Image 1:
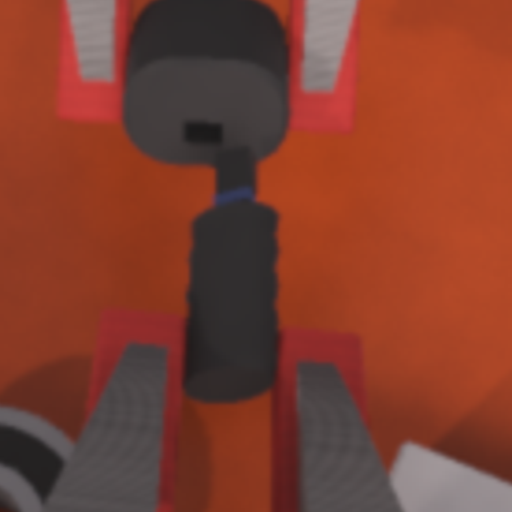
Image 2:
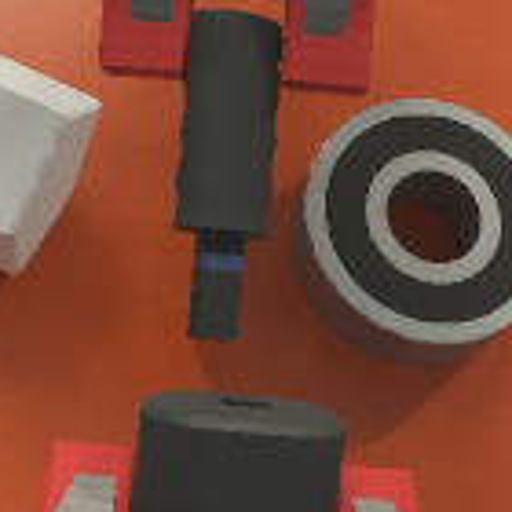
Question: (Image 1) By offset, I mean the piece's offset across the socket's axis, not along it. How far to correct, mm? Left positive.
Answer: 4.2 mm
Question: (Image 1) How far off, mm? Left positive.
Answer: -4.2 mm
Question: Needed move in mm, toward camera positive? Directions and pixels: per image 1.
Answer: -1.1 mm
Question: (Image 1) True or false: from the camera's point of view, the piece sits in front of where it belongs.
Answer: True
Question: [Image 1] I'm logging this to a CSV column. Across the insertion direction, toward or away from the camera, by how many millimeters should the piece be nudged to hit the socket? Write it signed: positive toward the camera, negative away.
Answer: -1.1
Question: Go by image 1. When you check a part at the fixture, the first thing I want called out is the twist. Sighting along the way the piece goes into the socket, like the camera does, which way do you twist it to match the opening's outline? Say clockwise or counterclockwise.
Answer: clockwise
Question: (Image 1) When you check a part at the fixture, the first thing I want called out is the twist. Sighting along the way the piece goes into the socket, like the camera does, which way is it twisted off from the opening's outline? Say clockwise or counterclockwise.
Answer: counterclockwise
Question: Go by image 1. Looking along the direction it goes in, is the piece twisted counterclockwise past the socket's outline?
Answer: Yes.
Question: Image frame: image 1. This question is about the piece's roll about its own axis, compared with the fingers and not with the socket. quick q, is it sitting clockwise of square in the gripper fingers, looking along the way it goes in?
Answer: no
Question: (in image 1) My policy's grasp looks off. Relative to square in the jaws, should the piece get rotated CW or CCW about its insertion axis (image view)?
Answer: CW
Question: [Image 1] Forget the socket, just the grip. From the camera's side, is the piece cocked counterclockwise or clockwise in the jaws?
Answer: counterclockwise
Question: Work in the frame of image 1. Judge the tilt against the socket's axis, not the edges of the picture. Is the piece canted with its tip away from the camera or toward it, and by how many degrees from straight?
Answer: Tip toward the camera, 10°
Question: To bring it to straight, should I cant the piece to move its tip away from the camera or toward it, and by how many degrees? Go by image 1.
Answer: Tip away from the camera, 10°
